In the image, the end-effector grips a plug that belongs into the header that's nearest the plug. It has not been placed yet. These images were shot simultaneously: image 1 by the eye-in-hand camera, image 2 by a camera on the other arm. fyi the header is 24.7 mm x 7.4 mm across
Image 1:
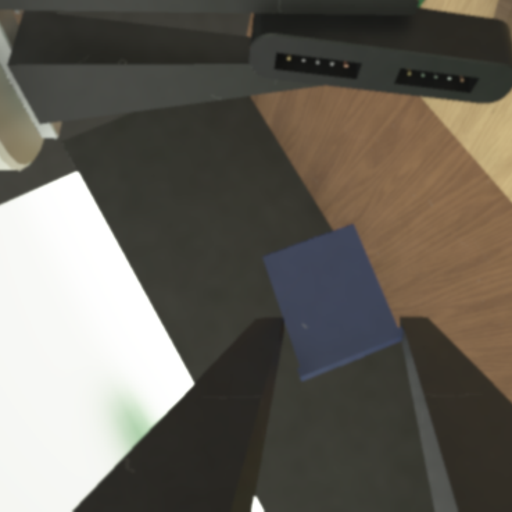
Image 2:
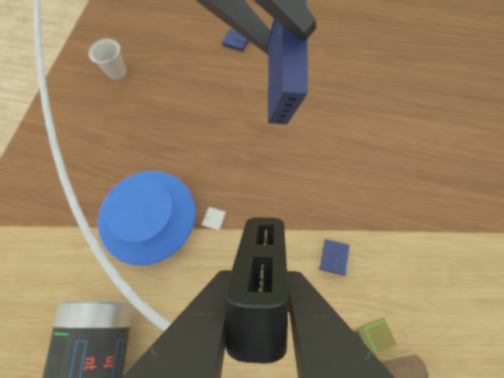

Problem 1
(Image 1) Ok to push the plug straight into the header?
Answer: No. Swing the plug's rear end 21 deg left and 2 deg towards the camera, pivoting on its leading end. Turn it 11 deg clockwise, as seen from its rear end. Shift the plug 1.5 mm right and 6.6 mm towards the camera. Then slide it straight in.

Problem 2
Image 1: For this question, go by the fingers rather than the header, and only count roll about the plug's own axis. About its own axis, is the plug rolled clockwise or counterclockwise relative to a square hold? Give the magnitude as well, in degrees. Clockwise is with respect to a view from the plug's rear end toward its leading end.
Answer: 1 deg clockwise
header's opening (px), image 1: (317, 66)
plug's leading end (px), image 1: (309, 243)
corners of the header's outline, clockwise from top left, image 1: (276, 52), (362, 63), (356, 79), (273, 69)
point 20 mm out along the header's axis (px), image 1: (317, 123)
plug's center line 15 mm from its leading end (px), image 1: (330, 298)
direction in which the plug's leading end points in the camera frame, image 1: [-0.37, -0.83, 0.41]
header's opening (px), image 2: (261, 272)
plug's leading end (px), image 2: (285, 110)
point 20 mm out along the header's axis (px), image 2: (261, 215)
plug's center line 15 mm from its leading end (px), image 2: (285, 63)
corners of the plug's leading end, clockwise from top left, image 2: (282, 92), (308, 94), (287, 125), (267, 124)
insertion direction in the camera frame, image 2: [0.00, 0.97, 0.22]
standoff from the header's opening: 52.7 mm
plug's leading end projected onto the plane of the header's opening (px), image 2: (281, 274)
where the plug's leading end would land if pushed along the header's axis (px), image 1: (312, 80)
